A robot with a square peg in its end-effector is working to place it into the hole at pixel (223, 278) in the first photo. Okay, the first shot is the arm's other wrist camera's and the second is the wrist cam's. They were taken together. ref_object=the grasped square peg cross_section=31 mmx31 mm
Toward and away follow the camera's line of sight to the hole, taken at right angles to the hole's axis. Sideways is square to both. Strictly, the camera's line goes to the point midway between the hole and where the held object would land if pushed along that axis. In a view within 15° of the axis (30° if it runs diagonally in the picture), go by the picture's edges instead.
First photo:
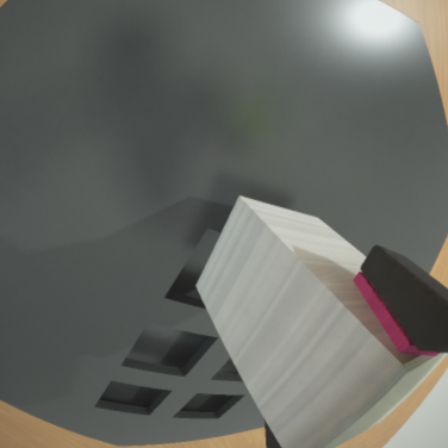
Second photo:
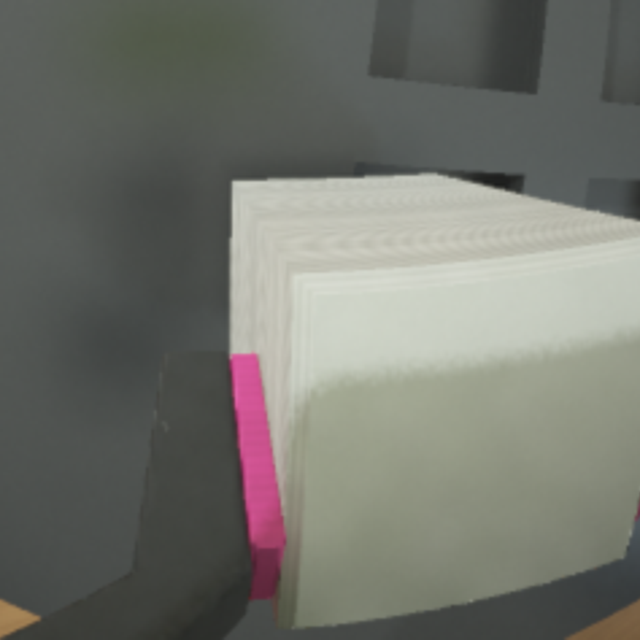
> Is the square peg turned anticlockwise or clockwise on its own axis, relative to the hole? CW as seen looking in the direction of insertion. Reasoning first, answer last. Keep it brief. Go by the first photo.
Across its tip, its midline runs from [238, 284] to [278, 209]
Matched to the hole, that would run from [234, 284] to [283, 211]
So it's rolled about 7° anticlockwise
Answer: anticlockwise

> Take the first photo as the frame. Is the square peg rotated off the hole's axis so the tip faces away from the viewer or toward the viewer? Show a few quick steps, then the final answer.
Tip at [257, 249]
50 mm back along its center line: [363, 375]
If it were straight, that would be at [348, 381]
The difference has a component of 5.1 px away from the viewer
At about 1.54 px/mm, that's 5.1 / 1.54 = 3.3 mm
Its rear end leans asin(3.3 / 50) = 4° that way, so its tip points toward the viewer
Answer: toward

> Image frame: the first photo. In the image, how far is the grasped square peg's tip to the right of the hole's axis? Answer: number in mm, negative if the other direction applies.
+14.4

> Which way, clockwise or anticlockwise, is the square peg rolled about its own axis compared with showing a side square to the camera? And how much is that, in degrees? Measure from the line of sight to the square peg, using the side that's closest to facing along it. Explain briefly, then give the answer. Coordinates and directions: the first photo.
Across its tip, its midline runs from [238, 284] to [278, 209]
Square to the camera, that would run from [221, 277] to [293, 220]
So it's rolled about 32° anticlockwise
Answer: anticlockwise, 32°

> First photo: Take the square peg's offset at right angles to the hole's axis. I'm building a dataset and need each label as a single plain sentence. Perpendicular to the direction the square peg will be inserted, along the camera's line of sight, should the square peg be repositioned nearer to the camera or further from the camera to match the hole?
It should be repositioned further from the camera.

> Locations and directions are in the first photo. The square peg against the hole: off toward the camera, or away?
toward the camera
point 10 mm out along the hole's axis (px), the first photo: [232, 296]
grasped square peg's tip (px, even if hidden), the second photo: [333, 277]
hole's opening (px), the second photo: [428, 259]
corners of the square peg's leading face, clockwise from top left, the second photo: [239, 187], [424, 181], [417, 355], [237, 368]
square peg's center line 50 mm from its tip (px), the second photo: [456, 412]
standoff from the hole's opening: 8.2 mm
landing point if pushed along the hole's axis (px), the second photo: [322, 261]
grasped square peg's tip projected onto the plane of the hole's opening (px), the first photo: [248, 235]

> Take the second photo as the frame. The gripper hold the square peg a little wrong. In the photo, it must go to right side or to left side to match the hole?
Right side

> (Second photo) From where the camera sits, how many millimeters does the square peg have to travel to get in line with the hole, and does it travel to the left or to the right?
18.4 mm, to the right

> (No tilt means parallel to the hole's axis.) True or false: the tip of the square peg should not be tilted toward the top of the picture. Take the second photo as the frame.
False

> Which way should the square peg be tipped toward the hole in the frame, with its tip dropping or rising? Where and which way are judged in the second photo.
rising
